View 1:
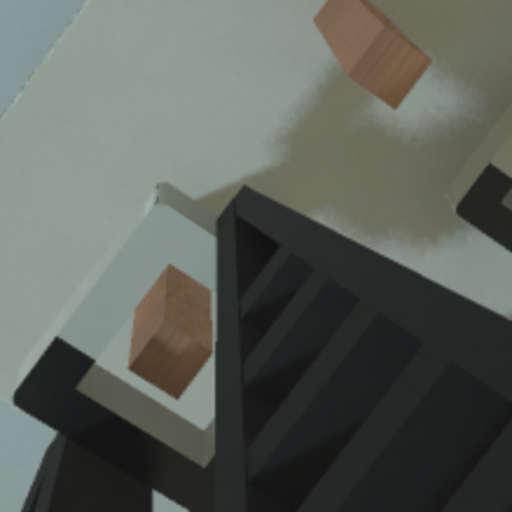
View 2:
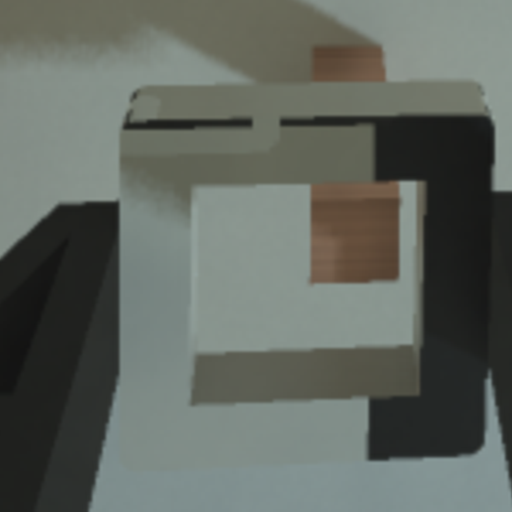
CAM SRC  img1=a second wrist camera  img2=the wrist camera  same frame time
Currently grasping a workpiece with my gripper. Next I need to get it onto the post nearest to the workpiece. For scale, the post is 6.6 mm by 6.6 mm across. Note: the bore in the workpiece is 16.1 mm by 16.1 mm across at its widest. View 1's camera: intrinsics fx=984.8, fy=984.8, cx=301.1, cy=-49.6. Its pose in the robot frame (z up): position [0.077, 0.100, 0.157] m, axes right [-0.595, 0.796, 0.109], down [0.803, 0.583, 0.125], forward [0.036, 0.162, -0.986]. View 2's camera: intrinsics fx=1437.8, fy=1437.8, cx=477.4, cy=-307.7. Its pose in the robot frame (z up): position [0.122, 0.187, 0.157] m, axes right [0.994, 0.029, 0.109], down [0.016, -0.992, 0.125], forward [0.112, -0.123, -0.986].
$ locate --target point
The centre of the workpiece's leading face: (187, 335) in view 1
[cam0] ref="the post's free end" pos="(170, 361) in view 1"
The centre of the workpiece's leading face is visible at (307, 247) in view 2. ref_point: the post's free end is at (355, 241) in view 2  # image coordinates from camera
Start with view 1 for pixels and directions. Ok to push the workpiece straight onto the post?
Yes. It's lined up and straight, so push it straight on.

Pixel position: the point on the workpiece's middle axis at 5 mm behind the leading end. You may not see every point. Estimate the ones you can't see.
(187, 360)

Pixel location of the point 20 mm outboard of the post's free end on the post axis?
(165, 481)

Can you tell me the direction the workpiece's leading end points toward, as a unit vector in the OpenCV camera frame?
[-0.10, -0.13, 0.99]

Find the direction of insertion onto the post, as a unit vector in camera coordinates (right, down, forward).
[-0.11, -0.12, 0.99]

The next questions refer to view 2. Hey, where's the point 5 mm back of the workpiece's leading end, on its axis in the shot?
(307, 283)

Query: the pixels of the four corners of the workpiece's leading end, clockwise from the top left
(130, 84), (484, 78), (474, 401), (130, 417)

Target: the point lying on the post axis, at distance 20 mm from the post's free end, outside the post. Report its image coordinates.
(363, 405)

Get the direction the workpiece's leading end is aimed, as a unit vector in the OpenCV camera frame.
[-0.12, -0.12, 0.99]

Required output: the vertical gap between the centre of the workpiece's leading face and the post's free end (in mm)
0.3

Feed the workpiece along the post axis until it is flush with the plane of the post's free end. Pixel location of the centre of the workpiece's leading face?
(307, 246)

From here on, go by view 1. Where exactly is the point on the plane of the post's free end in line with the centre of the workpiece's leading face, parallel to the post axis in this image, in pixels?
(187, 334)

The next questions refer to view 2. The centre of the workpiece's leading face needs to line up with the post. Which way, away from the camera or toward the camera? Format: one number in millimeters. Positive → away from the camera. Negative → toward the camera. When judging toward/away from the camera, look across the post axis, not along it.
-0.2
